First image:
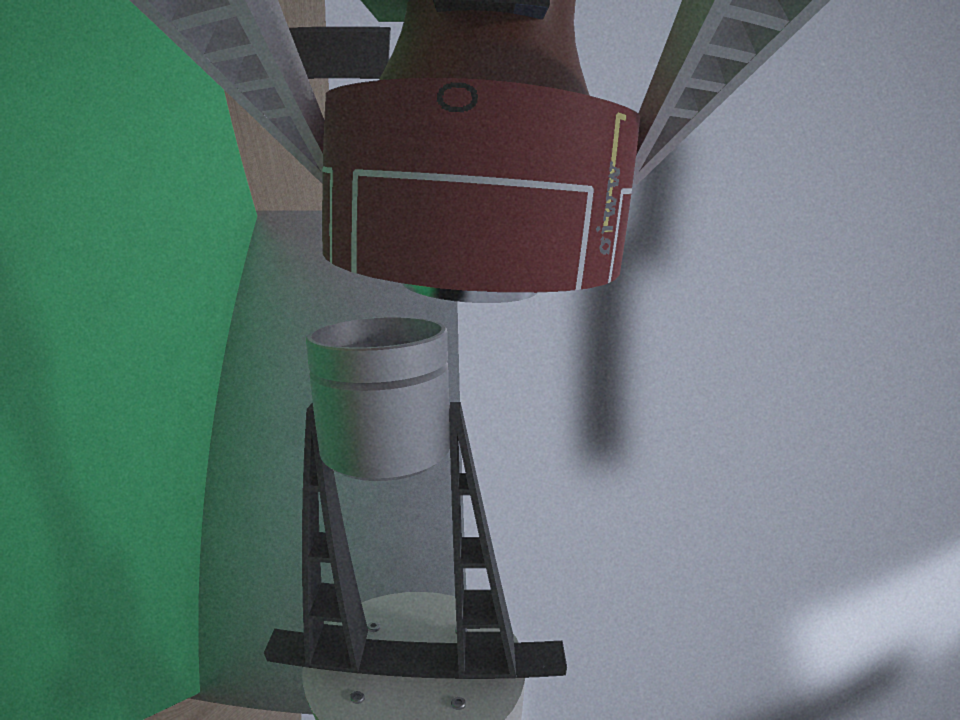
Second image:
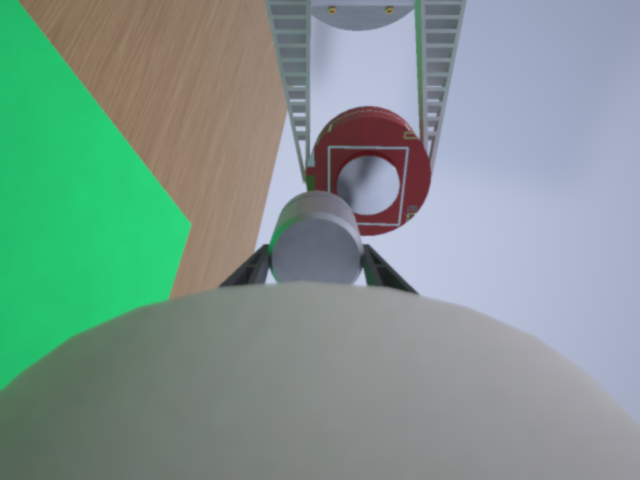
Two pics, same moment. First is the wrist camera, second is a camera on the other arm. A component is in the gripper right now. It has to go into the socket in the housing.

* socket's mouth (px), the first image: (376, 330)
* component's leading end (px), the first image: (469, 281)
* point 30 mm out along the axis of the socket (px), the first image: (371, 204)
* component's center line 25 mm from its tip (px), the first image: (479, 156)
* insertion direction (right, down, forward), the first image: [0.01, 0.96, 0.28]
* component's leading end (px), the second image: (367, 186)
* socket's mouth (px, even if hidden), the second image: (316, 229)
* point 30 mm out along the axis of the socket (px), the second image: (317, 209)
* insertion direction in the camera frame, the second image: [0.00, 0.37, -0.93]
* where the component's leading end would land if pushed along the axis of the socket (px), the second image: (371, 193)
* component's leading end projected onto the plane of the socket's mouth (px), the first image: (470, 346)

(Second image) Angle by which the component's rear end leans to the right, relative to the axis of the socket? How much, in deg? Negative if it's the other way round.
6.2

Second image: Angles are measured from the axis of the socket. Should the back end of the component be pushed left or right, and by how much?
Left, 6.2°

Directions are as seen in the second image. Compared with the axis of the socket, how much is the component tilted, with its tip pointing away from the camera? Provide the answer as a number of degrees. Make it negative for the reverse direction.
6.6

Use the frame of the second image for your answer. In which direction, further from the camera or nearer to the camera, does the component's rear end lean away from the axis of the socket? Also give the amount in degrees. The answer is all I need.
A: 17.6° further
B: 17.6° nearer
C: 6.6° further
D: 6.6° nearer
D

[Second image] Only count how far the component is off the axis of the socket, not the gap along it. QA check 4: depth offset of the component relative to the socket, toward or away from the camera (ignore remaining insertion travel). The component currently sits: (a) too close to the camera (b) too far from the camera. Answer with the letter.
a

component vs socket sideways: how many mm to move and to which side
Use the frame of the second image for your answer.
26 mm, left

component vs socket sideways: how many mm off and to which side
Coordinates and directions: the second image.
26 mm, right
